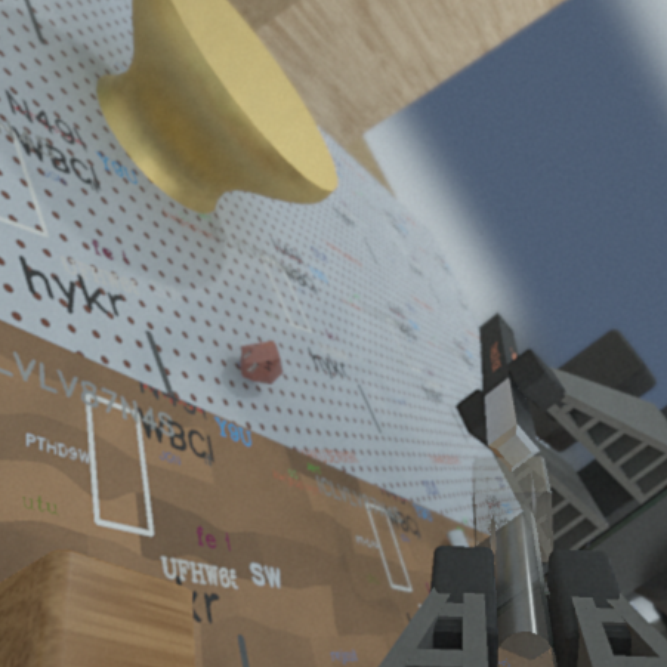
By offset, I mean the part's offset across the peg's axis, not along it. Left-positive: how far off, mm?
2.0 mm
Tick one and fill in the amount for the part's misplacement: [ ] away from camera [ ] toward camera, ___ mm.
Toward camera, 1.2 mm
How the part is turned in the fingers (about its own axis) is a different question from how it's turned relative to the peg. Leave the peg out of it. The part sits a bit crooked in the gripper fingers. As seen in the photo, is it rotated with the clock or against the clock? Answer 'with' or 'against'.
against
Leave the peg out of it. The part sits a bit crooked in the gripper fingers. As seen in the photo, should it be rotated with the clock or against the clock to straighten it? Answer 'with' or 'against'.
with
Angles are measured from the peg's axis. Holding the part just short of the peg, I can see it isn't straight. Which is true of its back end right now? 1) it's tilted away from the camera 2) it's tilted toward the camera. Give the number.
1
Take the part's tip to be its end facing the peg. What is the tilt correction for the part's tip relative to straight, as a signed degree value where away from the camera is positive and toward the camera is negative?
+2°
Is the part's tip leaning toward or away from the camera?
It's leaning toward the camera.
